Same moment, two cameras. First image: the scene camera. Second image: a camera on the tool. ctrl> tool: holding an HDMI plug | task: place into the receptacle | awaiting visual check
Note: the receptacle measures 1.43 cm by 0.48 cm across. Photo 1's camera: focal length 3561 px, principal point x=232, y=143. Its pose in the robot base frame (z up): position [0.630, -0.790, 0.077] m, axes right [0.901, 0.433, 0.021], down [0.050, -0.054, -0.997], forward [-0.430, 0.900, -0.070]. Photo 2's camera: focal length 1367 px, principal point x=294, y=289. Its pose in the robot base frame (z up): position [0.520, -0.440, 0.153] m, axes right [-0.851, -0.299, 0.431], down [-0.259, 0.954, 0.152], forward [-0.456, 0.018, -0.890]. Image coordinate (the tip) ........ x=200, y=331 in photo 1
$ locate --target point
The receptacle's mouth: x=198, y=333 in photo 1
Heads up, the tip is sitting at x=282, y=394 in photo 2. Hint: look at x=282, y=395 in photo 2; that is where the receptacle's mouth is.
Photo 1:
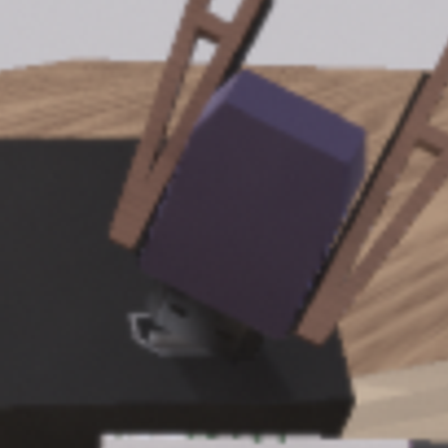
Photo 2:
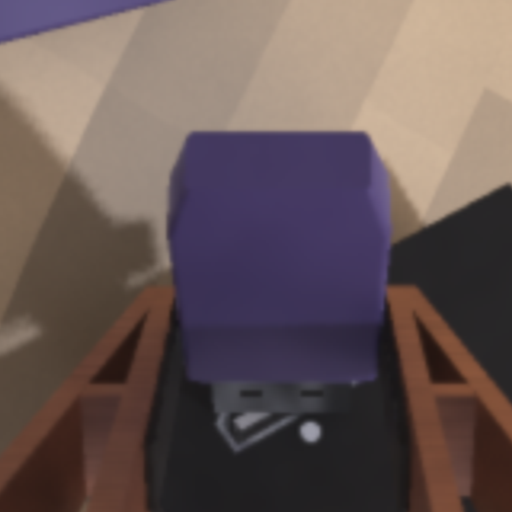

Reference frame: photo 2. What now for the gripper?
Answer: Roll the HDMI plug 33.5° counterclockwise, as seen from its back end. Then guide it straight in.
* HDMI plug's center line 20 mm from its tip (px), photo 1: x=246, y=227
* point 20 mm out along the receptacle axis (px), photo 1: x=237, y=229
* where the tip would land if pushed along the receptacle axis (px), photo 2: x=282, y=396
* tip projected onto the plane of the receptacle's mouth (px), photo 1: x=199, y=333
